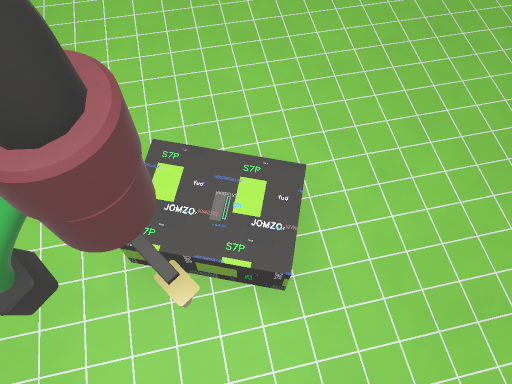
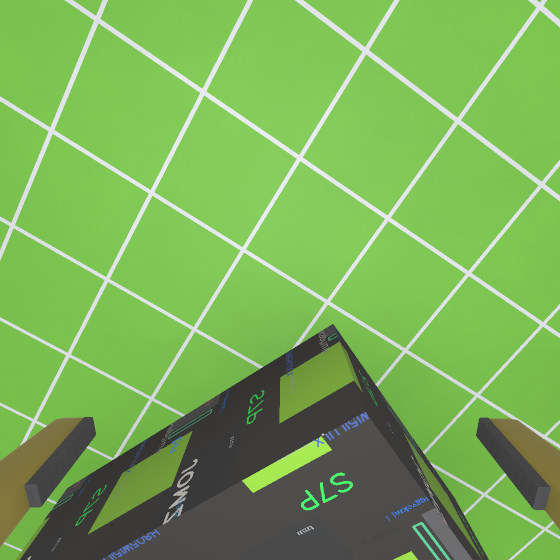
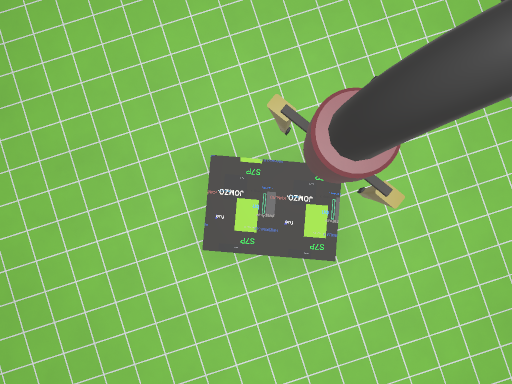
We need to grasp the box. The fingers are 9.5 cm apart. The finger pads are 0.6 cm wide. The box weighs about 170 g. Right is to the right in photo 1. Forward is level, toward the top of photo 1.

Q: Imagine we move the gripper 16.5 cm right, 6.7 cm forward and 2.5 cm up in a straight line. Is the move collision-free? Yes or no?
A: No
